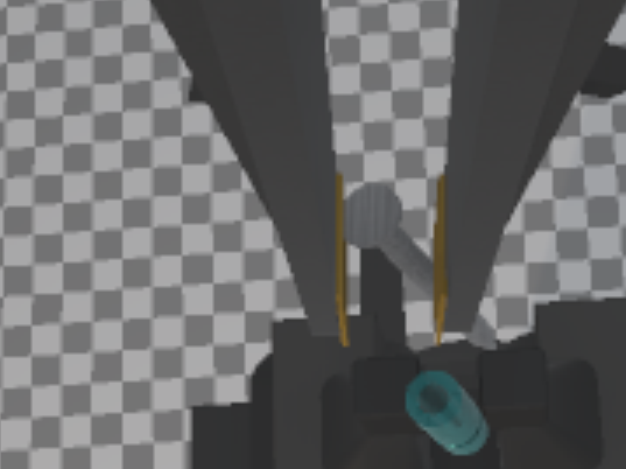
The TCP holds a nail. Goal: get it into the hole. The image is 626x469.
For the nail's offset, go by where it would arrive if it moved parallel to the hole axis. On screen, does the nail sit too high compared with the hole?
Yes
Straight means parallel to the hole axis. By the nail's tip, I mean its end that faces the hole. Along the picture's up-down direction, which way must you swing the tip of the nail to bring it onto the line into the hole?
Upward
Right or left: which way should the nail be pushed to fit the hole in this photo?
It should be pushed to the left.
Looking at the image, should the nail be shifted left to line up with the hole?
Yes
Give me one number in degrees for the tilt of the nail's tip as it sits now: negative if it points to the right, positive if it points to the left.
-12.3°
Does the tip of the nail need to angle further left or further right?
Further left
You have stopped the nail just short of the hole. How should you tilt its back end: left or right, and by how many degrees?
Right, 12.3°
